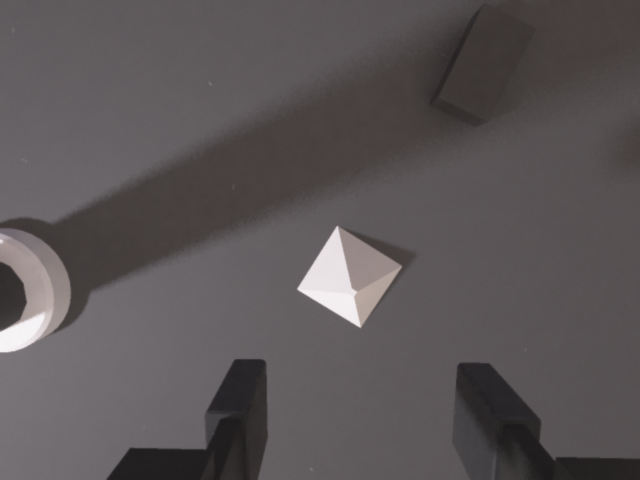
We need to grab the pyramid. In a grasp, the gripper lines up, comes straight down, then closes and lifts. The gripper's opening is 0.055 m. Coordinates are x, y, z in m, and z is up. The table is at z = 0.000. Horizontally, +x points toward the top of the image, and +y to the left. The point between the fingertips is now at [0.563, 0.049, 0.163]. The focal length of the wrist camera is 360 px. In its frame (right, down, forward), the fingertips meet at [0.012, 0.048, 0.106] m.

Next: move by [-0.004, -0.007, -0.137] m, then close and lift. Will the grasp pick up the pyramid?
No

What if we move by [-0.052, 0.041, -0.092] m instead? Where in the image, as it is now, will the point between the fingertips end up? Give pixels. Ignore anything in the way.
[272, 389]

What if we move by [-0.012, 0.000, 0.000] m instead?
[359, 439]

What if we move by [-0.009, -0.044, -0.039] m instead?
[460, 366]

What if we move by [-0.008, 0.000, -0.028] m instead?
[352, 376]

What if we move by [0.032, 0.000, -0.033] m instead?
[353, 270]

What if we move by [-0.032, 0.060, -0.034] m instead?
[203, 423]

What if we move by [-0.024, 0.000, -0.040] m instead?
[350, 399]
